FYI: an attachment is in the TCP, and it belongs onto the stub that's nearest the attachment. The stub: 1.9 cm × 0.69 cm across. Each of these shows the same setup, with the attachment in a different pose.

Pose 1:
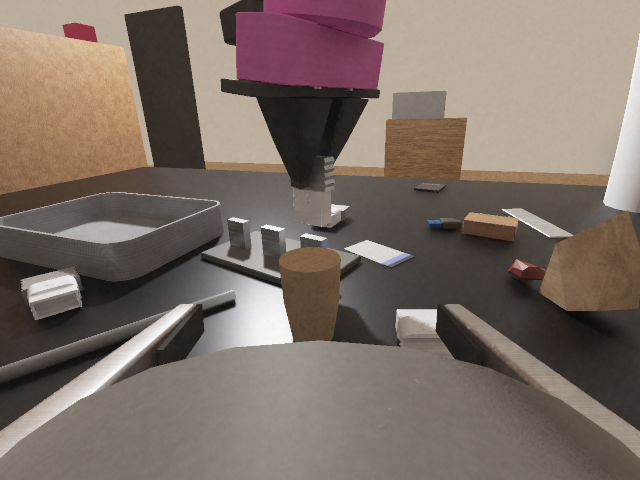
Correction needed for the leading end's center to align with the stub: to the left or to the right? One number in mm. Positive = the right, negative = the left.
0.0
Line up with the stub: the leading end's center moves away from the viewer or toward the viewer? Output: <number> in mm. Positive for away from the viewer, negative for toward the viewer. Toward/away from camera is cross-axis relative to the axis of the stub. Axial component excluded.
0.0
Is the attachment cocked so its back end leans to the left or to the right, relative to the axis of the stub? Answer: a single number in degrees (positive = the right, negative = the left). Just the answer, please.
0
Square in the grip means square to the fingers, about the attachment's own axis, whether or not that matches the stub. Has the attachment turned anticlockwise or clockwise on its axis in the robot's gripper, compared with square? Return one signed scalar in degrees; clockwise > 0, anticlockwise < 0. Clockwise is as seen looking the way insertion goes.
0
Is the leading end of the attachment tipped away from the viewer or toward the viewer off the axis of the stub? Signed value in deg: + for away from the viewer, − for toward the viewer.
0
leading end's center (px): [312, 221]
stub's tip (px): [313, 237]
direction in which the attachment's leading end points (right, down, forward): [0.03, 0.93, 0.36]

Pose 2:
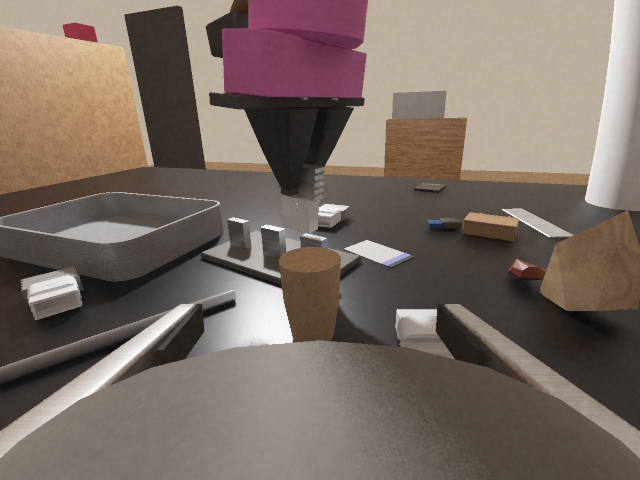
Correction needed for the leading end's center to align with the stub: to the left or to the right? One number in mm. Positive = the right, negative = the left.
9.5
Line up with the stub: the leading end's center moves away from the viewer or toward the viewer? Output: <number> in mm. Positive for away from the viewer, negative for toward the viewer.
-5.6
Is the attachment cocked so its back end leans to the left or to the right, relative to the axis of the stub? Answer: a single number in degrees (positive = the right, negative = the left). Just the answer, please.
4
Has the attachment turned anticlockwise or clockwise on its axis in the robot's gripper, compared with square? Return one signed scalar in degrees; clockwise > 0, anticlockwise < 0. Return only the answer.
0
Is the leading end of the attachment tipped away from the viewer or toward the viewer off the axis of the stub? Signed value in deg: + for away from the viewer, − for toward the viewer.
3
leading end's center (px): [299, 227]
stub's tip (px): [313, 237]
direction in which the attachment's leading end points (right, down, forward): [-0.05, 0.91, 0.40]

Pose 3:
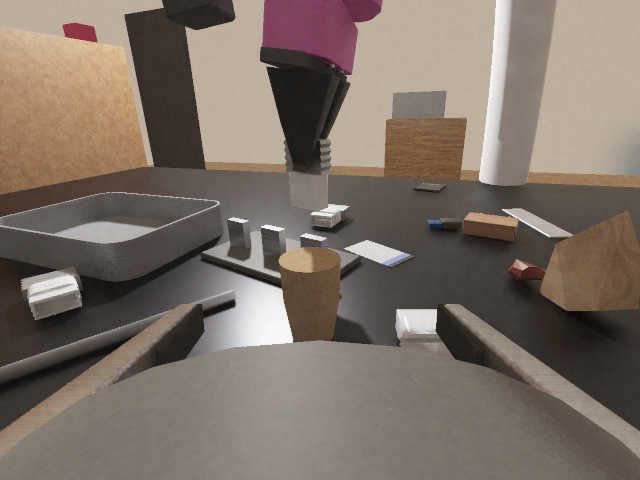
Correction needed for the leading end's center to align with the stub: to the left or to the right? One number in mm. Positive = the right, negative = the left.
2.0
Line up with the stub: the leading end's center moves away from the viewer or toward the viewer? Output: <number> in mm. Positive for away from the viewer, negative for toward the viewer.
0.5
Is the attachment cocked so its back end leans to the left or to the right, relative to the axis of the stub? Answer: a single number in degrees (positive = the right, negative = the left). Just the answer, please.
0
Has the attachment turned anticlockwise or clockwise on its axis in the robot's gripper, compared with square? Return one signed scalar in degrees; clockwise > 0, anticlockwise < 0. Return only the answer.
25
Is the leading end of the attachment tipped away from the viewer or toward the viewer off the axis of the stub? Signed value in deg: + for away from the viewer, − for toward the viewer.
0
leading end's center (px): [309, 207]
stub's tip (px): [313, 237]
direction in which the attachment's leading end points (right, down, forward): [0.03, 0.93, 0.36]

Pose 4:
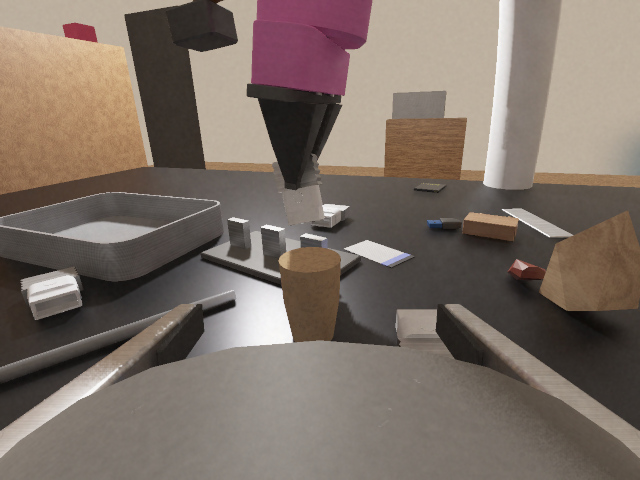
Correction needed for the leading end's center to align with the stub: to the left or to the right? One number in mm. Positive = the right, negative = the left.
4.2
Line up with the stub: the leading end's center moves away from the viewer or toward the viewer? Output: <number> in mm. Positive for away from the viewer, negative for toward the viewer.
-3.1
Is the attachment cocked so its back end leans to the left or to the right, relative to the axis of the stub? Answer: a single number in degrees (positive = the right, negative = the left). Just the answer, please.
-9
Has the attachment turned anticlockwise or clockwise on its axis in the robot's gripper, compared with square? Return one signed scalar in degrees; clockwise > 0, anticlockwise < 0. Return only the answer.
-1
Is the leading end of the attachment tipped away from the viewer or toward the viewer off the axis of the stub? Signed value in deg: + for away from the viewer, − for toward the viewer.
-14
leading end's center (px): [307, 222]
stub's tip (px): [313, 237]
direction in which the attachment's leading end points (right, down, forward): [0.20, 0.97, 0.12]

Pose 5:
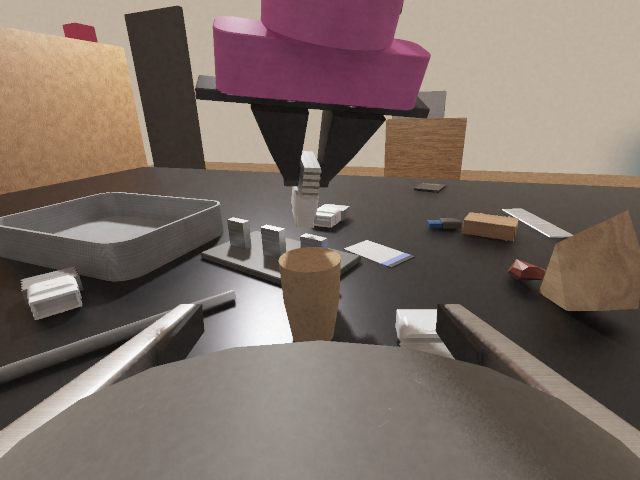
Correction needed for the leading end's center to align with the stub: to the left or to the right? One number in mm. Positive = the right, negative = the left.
7.4
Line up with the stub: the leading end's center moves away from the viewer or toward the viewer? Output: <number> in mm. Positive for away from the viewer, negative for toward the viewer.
-6.9
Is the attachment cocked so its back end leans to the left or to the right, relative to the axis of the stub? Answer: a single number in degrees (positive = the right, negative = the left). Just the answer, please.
8
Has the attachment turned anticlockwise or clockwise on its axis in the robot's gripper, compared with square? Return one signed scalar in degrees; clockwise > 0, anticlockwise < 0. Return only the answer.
-1
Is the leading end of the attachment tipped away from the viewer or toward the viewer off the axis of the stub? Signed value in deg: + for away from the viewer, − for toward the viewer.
14
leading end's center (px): [302, 218]
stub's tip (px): [313, 237]
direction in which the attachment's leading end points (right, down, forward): [-0.12, 0.82, 0.56]

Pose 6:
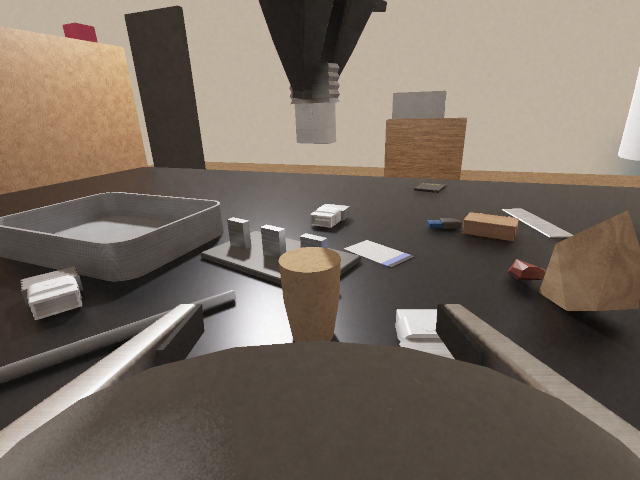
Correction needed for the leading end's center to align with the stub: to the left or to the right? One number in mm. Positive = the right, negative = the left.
-4.1
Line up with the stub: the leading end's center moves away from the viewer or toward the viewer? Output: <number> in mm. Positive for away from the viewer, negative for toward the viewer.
-2.5
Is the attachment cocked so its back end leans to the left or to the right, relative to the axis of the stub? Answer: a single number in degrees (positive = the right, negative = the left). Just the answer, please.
-1
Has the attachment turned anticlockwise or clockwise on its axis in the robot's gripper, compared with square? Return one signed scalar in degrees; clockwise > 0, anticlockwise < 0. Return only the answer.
0
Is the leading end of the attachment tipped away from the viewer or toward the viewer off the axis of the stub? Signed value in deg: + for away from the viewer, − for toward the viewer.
1
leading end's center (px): [316, 142]
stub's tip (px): [313, 237]
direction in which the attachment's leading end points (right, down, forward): [0.04, 0.93, 0.37]

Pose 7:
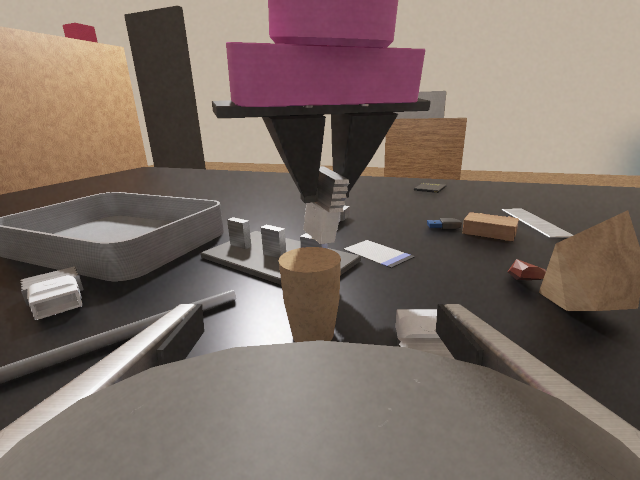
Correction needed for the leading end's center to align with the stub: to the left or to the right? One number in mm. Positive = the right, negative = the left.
-3.5
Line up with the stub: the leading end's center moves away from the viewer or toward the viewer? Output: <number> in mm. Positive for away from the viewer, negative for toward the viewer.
5.1
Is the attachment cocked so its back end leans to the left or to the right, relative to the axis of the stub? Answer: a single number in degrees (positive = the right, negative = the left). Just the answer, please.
10
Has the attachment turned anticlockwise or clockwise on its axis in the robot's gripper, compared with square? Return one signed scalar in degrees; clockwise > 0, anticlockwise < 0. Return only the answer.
-10
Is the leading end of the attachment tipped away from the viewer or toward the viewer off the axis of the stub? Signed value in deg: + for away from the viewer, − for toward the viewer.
5
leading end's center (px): [318, 235]
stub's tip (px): [313, 237]
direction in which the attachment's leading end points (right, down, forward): [-0.16, 0.89, 0.42]

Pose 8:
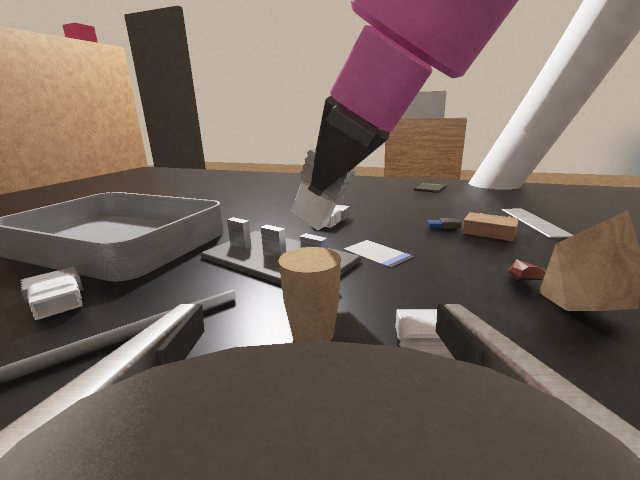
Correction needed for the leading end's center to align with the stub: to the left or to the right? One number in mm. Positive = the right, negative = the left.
2.7
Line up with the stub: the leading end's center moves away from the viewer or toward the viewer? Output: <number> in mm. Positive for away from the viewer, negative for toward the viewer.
4.7
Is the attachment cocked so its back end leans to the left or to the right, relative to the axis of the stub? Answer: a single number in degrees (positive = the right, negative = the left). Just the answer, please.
21
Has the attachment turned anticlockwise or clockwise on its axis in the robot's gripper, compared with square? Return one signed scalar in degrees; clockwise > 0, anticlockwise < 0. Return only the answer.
20
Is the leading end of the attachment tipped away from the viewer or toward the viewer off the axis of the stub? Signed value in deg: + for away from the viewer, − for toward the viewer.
16
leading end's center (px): [308, 218]
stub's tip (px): [313, 237]
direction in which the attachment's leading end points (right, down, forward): [-0.34, 0.76, 0.55]
